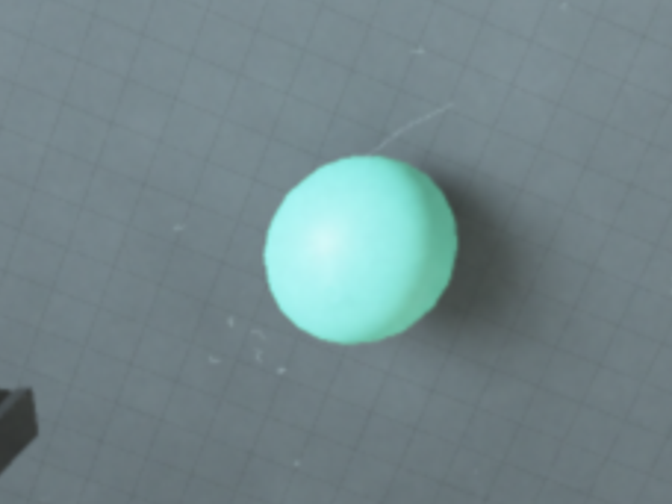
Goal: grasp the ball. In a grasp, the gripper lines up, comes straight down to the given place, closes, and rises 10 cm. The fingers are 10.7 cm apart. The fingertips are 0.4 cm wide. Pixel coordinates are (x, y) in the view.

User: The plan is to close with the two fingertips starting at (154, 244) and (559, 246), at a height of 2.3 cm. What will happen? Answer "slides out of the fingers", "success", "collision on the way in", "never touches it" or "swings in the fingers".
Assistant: success
